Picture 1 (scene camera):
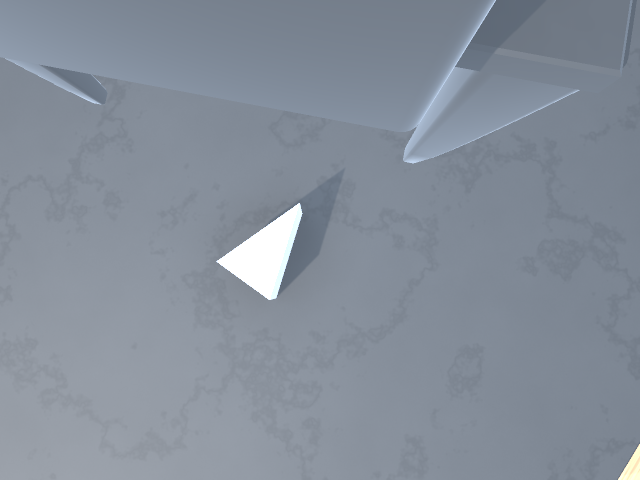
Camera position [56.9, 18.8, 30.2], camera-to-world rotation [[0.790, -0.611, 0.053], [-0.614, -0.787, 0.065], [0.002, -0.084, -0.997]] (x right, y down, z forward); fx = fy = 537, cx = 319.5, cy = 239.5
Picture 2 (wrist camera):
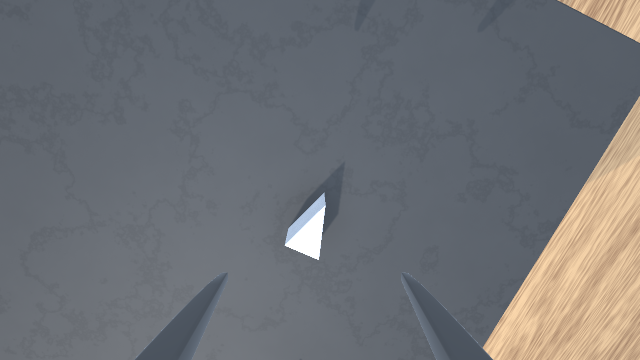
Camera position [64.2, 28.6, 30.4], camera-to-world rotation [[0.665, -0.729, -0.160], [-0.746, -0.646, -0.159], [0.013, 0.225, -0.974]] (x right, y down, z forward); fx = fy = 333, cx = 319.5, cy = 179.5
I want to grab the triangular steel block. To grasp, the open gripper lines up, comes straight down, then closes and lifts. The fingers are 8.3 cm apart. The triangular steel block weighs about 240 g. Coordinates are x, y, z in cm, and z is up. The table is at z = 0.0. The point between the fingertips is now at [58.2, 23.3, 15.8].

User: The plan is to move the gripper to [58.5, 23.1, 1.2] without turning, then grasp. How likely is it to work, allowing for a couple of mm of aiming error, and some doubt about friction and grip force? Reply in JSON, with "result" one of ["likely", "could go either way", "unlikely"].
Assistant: {"result": "could go either way"}

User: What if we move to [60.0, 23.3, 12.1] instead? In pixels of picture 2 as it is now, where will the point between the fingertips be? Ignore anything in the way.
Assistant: [336, 221]

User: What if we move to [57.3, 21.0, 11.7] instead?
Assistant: [332, 274]

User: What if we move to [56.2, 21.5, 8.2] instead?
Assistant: [314, 255]

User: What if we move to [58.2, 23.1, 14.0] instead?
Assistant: [317, 260]
